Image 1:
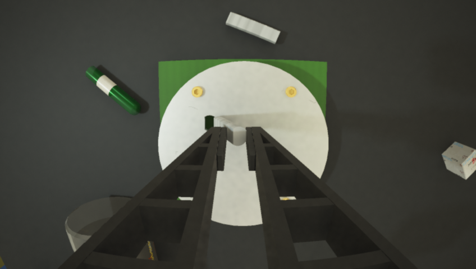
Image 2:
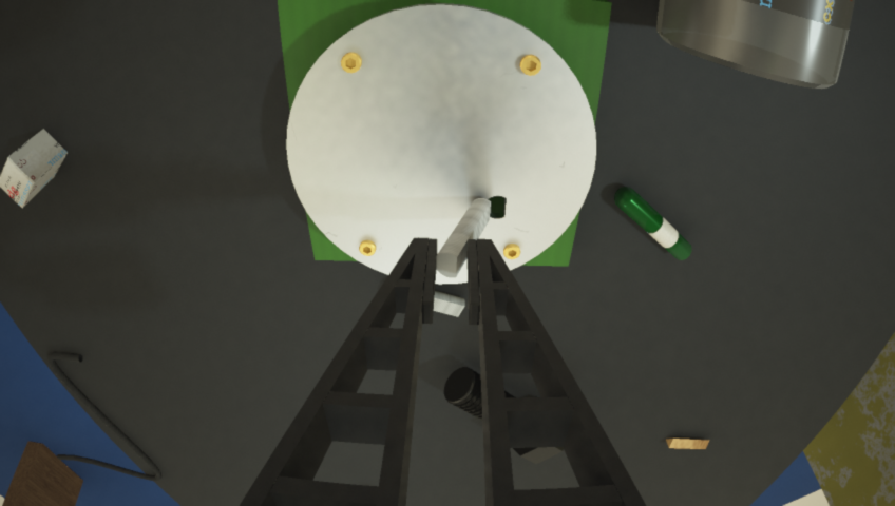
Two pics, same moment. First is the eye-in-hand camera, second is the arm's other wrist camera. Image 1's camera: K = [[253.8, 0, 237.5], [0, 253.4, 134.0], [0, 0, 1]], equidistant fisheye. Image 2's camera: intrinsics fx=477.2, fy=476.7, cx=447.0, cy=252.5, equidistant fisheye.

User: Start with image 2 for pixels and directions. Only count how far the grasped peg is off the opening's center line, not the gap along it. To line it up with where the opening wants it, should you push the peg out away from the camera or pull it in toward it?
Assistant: Push out
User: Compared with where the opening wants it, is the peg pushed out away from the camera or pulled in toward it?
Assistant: Pulled in
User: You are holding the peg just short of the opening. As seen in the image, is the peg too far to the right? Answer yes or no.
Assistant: No
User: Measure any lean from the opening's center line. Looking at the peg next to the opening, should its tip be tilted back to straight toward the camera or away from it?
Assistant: Its tip should be tilted back toward the camera.
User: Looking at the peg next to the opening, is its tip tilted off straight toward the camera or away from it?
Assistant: Its tip is tilted off away from the camera.
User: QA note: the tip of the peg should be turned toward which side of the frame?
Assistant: Left
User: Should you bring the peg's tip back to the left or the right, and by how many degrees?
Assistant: The left, 19°
